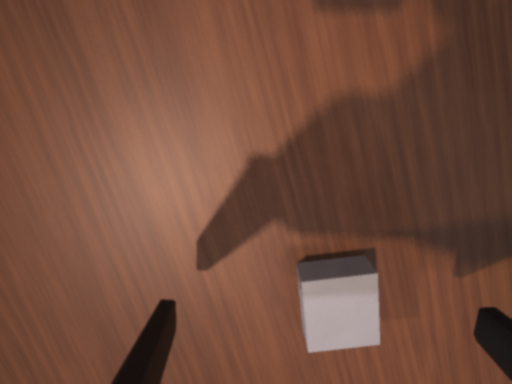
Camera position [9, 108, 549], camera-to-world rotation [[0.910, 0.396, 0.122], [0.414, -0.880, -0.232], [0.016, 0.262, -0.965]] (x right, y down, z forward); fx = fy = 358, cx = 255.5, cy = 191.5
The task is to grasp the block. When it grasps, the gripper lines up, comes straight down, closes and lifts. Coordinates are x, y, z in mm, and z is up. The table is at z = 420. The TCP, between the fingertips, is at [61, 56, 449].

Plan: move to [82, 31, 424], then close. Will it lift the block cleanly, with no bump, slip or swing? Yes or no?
No

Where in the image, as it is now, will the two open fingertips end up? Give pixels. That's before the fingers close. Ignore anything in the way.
[216, 344] and [449, 348]

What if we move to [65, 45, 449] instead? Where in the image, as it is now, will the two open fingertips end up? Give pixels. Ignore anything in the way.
[177, 346] and [469, 352]
